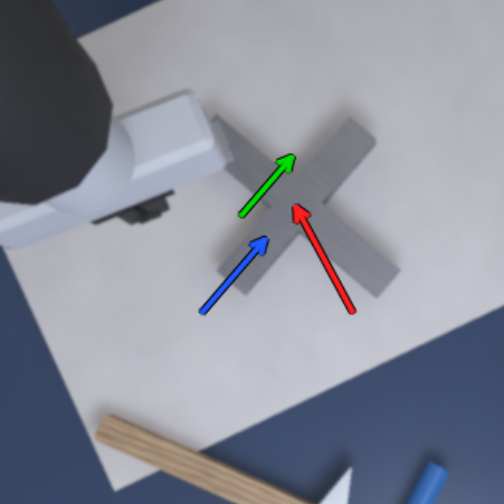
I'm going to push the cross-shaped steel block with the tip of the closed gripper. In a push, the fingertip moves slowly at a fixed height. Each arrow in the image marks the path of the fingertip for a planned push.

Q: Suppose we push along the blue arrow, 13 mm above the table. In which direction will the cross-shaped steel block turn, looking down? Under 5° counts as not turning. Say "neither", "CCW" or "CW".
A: neither
